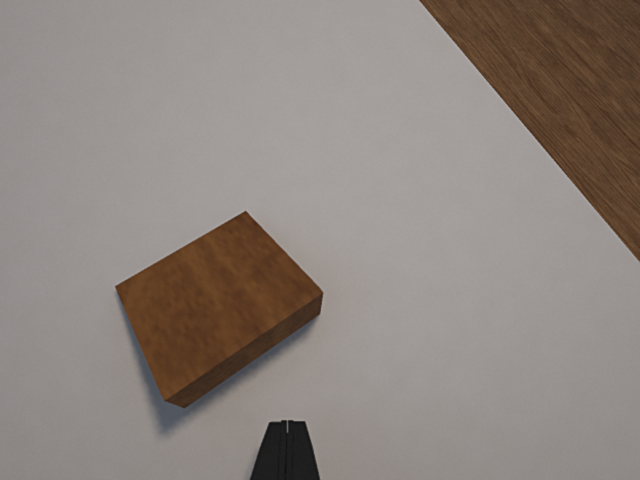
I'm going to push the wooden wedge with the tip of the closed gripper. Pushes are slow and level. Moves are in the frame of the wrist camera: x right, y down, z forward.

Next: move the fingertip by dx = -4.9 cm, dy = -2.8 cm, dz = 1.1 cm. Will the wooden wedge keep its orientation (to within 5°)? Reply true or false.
false

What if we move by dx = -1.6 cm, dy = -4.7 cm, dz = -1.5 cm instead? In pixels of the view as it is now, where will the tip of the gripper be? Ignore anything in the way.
[221, 273]

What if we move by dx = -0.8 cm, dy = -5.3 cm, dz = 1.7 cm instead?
[266, 249]
